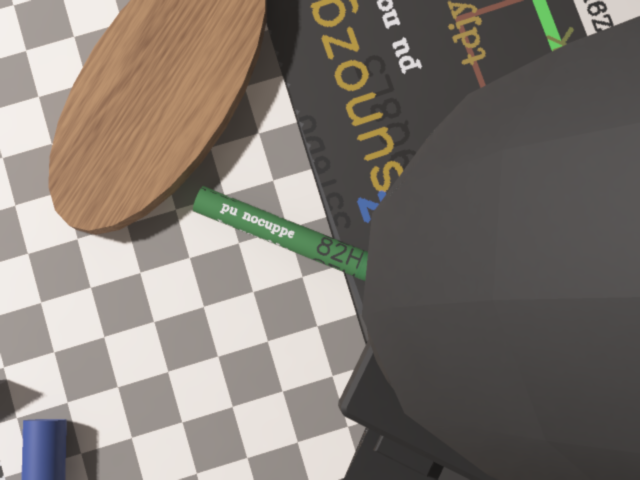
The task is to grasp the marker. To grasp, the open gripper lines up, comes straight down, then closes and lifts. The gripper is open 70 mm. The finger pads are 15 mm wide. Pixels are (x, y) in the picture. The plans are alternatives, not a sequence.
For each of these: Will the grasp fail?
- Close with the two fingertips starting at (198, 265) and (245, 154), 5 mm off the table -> No
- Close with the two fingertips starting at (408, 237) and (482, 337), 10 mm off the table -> Yes
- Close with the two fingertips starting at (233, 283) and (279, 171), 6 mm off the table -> No
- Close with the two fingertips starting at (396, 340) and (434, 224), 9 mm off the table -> No
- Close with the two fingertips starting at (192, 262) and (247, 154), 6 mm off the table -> No
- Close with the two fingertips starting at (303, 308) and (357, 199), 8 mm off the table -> No
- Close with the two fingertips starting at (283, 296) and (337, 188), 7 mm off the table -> No
